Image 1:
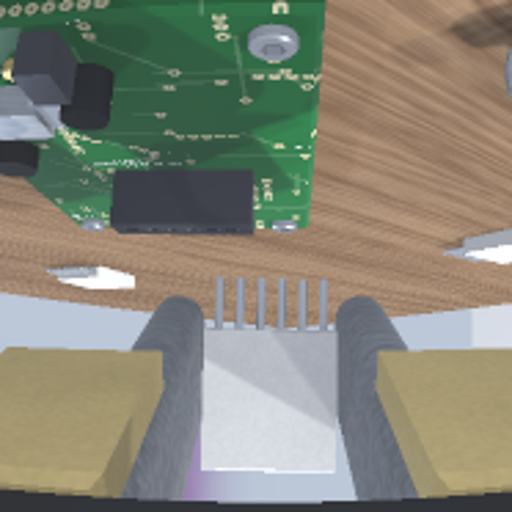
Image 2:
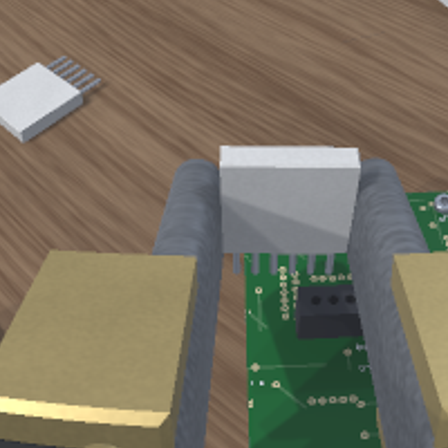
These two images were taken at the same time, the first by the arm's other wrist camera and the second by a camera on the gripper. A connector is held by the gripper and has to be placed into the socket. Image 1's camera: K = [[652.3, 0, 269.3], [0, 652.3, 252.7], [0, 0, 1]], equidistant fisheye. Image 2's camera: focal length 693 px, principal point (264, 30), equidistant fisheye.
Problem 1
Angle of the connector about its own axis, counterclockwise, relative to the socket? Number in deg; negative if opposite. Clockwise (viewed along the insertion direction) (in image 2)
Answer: -2
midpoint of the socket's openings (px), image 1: (182, 229)
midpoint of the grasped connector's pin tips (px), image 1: (271, 278)
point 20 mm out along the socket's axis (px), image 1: (176, 345)
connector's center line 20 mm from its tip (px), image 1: (269, 396)
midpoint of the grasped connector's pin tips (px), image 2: (282, 271)
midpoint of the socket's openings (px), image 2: (359, 298)
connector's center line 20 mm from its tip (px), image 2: (287, 205)
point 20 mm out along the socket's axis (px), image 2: (372, 239)
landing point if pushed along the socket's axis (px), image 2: (281, 294)
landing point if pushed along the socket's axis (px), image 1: (272, 233)
